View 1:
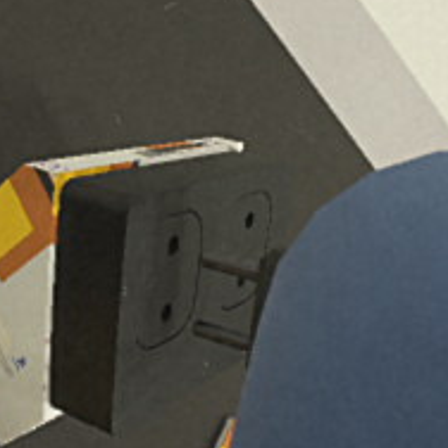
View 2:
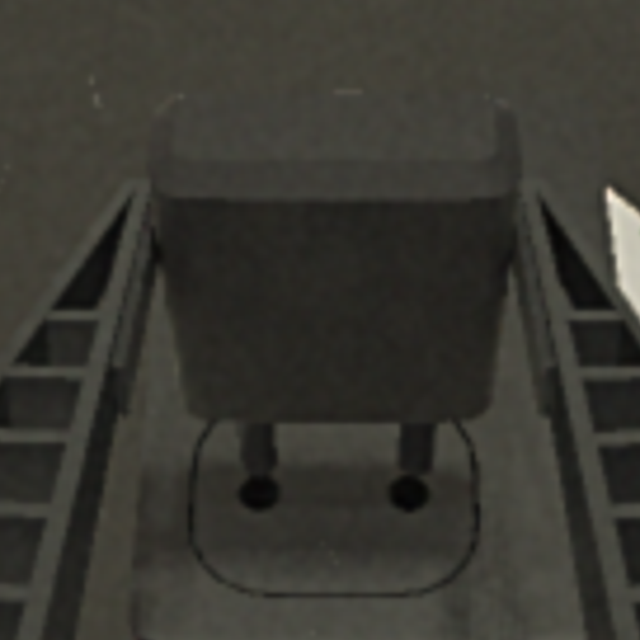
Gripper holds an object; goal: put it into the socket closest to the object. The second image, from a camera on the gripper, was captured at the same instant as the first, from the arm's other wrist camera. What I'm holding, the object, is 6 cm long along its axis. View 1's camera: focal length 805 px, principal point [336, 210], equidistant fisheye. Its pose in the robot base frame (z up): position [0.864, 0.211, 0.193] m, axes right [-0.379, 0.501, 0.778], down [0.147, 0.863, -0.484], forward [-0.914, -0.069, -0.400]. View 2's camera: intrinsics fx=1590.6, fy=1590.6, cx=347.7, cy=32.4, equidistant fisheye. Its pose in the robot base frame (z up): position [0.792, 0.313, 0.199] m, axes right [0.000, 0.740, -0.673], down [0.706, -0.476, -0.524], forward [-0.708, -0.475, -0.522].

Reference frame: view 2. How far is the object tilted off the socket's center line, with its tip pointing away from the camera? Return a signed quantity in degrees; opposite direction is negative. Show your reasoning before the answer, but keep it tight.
If it were straight, the object would be seen about 30° from end-on
It's seen about 32° from end-on
Its rear end leans 32 - 30 = 2° farther from the camera, so its tip points closer to the camera
Answer: -2
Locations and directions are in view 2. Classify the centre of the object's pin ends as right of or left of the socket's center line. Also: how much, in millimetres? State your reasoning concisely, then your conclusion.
Tip at [337, 464], socket at [334, 493]
Gap along the axis ≈ 10.1 mm
Pushed straight in, it lands at [337, 502]
Its miss has a component of 3.4 px right
Scale that way ≈ 7.87 px/mm
Offset = 3.4 / 7.87 = 0.4 mm
Answer: Right, 0.4 mm
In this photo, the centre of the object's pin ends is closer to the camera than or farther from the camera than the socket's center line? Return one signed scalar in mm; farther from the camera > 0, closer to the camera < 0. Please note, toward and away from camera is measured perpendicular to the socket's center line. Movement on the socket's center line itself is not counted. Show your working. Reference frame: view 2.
View 2: tip at [337, 464], socket at [334, 493]
View 1: tip at [199, 293], socket at [169, 280]
Let g be the gap along the axis, d the offset away from view 2's camera, and s the offset to the right in view 2
s ≈ 0.4 mm
In view 2 it looks 3.6 mm out along the axis: 0.48 g + 0.88 d = 3.6
In view 1 it looks 8.2 mm out along the axis: 0.87 g + 0.46 d + 0.19 s = 8.2
Solving: g = 10.1 mm, d = -1.4 mm
Answer: -1.4
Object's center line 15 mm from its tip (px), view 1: [251, 308]
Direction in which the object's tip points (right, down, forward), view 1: [-0.93, -0.22, 0.31]
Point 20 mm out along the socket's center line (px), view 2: [333, 412]
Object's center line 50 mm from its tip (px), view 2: [334, 194]
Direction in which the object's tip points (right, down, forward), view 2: [0.00, 0.73, 0.68]
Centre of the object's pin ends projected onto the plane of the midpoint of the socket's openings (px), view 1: [166, 282]
